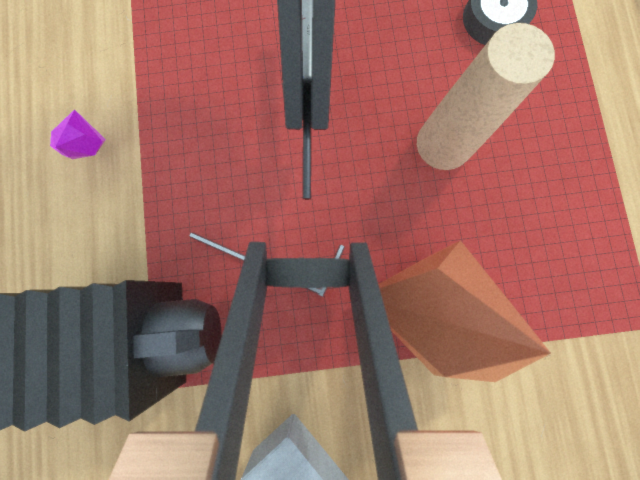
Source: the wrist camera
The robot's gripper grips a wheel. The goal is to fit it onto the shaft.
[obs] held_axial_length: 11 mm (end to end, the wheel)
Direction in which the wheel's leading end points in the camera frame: [0.00, -1.00, 0.06]
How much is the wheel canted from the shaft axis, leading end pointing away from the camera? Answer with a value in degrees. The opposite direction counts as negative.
0
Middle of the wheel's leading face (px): x=308, y=259
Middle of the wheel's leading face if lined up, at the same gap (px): x=306, y=259
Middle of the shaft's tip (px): x=306, y=198
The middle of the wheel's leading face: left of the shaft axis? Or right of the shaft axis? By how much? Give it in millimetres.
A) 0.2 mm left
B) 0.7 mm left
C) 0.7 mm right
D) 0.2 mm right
C
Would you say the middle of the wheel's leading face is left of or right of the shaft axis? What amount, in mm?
Right, 0.7 mm
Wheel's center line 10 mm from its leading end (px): x=308, y=283
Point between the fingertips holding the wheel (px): x=308, y=259
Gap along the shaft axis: 25.3 mm
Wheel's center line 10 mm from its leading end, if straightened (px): x=308, y=283
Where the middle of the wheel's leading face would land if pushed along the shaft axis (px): x=308, y=198
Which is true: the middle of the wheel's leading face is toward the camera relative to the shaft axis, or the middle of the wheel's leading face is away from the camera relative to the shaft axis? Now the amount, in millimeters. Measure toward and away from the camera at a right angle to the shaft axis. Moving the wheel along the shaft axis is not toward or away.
Toward, 0.9 mm
